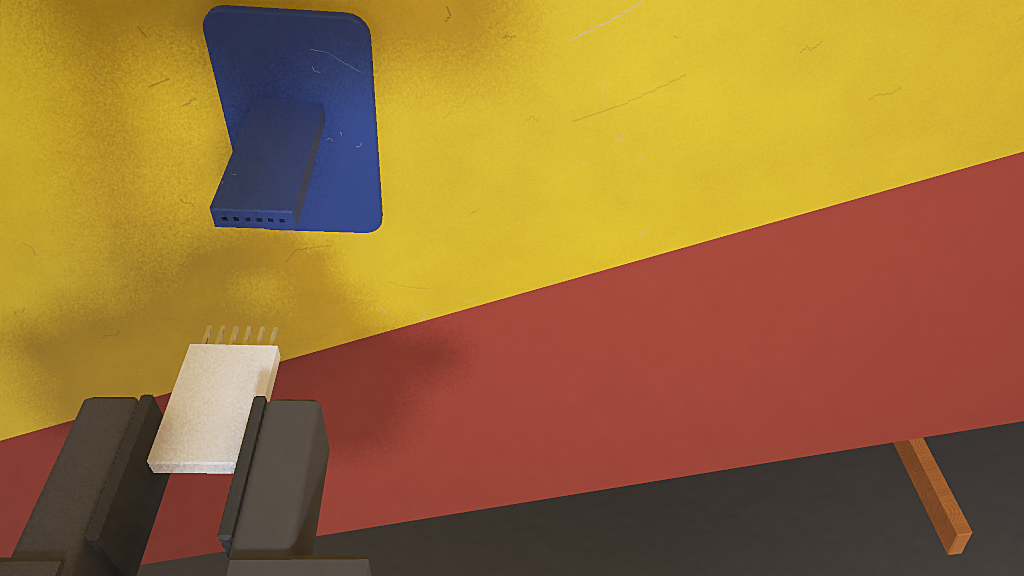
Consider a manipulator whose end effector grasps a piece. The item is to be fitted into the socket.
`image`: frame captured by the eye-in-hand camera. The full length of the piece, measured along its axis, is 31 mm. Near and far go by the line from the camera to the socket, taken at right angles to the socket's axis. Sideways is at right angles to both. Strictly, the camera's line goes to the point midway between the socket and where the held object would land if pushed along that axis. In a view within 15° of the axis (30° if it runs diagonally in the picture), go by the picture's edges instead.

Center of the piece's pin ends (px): (243, 327)
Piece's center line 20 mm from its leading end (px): (217, 412)
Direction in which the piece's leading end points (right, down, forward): [-0.04, -0.72, 0.70]
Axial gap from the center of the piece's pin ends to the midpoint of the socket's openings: 31.1 mm
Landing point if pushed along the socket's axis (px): (273, 224)
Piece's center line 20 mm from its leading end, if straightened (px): (217, 412)
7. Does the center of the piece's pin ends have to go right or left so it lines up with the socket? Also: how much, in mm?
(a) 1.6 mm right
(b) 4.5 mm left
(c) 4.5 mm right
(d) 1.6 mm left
b
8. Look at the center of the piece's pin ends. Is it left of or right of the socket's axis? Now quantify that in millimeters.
Right, 4.5 mm
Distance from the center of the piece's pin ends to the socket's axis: 4.5 mm
